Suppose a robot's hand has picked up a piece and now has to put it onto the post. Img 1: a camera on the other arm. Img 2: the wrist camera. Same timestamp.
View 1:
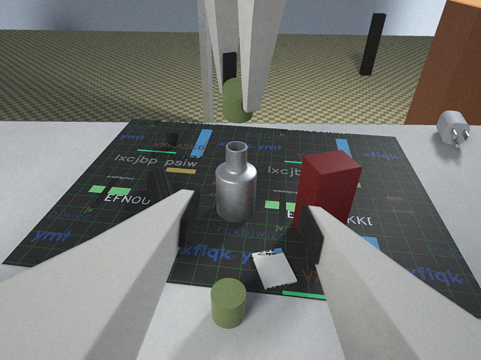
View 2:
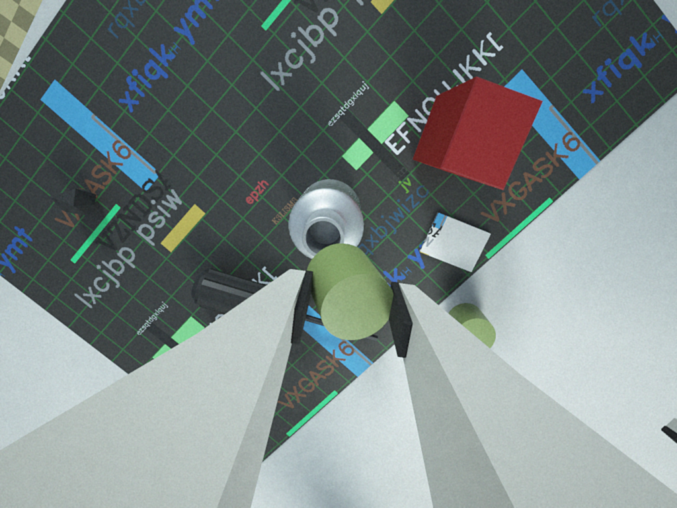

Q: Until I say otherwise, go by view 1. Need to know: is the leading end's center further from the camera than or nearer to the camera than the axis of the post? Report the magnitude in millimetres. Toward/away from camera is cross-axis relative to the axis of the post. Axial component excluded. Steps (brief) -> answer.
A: View 1: leading end at (237, 112), post at (236, 146)
View 2: leading end at (338, 273), post at (323, 238)
Let g be the gap along the axis, d the offset away from view 1's camera, and s the offset to the right in view 1
s ≈ 0.6 mm
In view 1 it looks 23.7 mm out along the axis: 0.87 g + 0.5 d = 23.7
In view 2 it looks 7.6 mm across the axis (right is positive): -0.92 d + 0.4 s = 7.6
Solving: g = 31.8 mm, d = -8.0 mm
Answer: nearer, 8.0 mm
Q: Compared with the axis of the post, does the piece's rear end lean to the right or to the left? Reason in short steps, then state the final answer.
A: Leading end at (237, 112)
20 mm back along its center line: (239, 90)
If it were straight, that would be at (238, 85)
The difference has a component of 1.3 px to the right
At about 1.5 px/mm, that's 1.3 / 1.5 = 0.9 mm
Its rear end leans asin(0.9 / 20) = 3° that way, so its leading end points to the left
Answer: right
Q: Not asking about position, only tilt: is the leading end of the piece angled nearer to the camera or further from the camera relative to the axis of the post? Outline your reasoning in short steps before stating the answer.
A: If it were straight, the piece would be seen about 66° from end-on
It's seen about 47° from end-on
Its rear end leans 66 - 47 = 19° nearer to the camera, so its leading end points further from the camera
Answer: further
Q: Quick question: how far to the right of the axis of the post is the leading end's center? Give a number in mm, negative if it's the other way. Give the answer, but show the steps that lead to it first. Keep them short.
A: Leading end at (237, 112), post at (236, 146)
Gap along the axis ≈ 31.9 mm
Pushed straight on, it lands at (237, 151)
Its miss has a component of 0.8 px to the right
Scale that way ≈ 1.29 px/mm
Offset = 0.8 / 1.29 = 0.6 mm
Answer: 0.6
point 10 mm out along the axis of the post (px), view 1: (236, 135)
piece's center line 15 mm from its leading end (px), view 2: (351, 296)
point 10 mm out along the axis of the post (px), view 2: (321, 244)
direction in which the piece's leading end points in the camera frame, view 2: [-0.26, -0.41, 0.87]
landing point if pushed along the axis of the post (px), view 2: (339, 248)
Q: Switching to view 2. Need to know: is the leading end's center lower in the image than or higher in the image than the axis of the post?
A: lower
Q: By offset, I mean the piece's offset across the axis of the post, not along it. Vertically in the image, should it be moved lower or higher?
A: Higher
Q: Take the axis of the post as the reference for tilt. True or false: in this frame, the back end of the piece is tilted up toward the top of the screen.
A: False
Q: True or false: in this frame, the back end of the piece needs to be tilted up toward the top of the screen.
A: True
